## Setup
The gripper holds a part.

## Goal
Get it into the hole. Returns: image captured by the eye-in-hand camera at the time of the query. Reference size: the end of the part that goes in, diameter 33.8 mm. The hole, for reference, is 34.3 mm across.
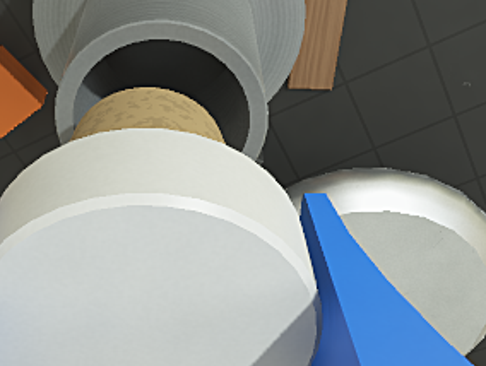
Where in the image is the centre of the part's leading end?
(147, 156)
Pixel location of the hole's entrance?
(161, 122)
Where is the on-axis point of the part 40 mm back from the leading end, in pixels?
(145, 311)
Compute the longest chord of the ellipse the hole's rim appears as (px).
177 px
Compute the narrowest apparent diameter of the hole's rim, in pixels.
155 px
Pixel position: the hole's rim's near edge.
(168, 39)
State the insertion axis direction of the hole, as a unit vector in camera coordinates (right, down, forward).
[0.02, -0.57, 0.82]
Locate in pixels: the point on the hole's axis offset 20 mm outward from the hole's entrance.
(157, 179)
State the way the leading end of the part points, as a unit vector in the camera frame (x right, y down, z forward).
[-0.02, -0.59, 0.81]
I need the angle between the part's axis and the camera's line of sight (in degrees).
33°
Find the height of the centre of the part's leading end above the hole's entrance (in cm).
1.14 cm
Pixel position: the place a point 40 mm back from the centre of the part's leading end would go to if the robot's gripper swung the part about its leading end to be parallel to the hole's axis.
(133, 306)
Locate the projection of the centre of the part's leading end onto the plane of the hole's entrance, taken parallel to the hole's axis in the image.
(150, 125)
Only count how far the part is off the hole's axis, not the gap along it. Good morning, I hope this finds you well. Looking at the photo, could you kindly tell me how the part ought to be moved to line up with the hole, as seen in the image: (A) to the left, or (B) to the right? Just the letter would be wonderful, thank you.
B
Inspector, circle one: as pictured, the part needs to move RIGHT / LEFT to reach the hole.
Right
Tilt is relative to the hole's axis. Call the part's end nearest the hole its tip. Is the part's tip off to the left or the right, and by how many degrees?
The left, 3°
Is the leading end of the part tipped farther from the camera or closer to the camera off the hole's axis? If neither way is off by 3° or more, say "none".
none
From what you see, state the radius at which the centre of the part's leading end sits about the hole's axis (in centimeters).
0.21 cm
